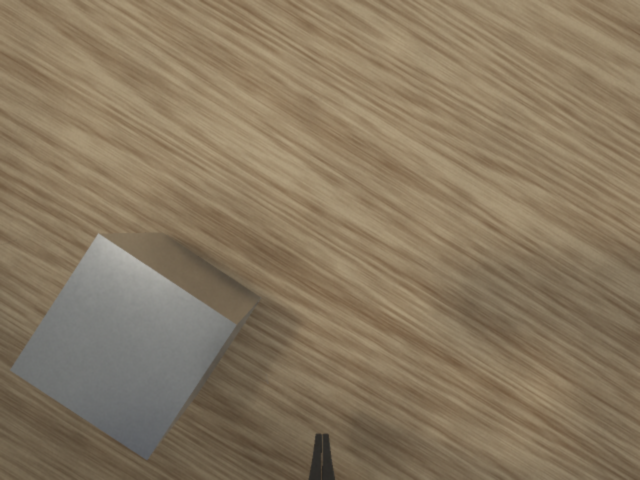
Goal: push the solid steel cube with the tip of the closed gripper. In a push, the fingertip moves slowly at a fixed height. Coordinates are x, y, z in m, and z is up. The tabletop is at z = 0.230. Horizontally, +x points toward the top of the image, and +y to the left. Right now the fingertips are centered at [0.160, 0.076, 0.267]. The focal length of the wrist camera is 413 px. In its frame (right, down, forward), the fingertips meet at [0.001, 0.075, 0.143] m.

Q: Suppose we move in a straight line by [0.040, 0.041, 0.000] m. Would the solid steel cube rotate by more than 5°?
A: Yes.

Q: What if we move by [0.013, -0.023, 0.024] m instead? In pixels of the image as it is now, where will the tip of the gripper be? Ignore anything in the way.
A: [400, 457]
